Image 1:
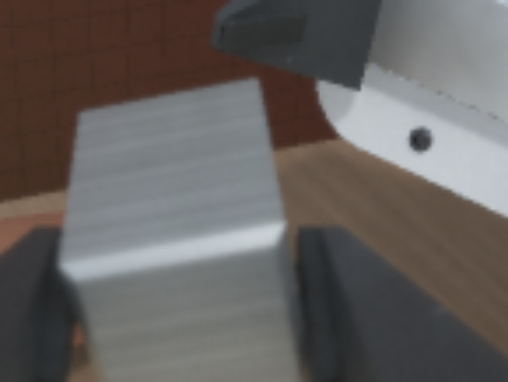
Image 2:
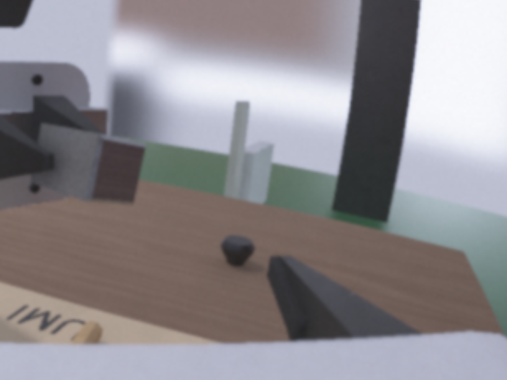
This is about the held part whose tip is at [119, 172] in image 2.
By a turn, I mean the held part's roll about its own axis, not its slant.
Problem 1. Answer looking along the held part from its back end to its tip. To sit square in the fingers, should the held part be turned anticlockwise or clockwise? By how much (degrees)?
11° clockwise
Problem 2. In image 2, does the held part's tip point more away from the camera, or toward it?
toward
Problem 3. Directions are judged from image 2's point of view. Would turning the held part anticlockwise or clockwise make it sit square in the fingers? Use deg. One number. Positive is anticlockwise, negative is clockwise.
11
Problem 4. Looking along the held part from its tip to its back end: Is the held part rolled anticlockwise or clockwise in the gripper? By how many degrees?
11° clockwise
